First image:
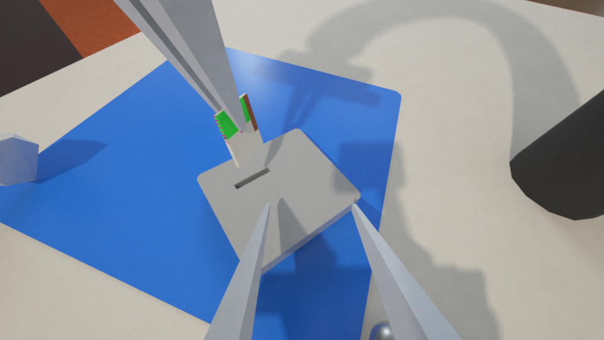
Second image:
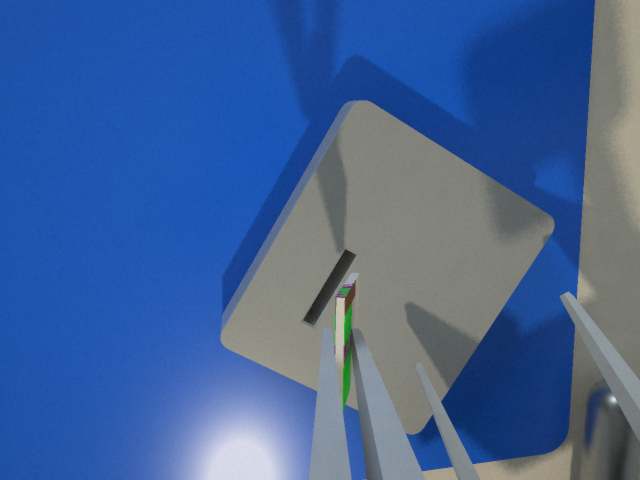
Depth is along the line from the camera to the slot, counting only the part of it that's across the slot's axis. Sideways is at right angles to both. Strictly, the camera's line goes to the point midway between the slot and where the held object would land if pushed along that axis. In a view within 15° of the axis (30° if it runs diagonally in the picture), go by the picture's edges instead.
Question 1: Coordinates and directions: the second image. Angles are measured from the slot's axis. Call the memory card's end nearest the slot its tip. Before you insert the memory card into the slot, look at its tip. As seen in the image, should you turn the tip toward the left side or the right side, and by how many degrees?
The left side, 11 degrees

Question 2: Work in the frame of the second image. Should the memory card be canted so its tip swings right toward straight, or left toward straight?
Left

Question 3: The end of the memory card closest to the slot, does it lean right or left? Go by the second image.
It leans right.

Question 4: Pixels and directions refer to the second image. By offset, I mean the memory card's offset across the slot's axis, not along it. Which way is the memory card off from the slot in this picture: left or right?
right

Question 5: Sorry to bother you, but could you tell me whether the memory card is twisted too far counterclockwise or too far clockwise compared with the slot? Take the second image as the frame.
Counterclockwise

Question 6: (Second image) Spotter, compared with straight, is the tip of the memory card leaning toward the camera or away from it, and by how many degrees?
Away from the camera, 15°

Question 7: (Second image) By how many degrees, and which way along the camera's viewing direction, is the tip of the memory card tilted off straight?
15° away from the camera

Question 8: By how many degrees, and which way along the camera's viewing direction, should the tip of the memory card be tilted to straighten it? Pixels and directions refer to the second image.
15° toward the camera
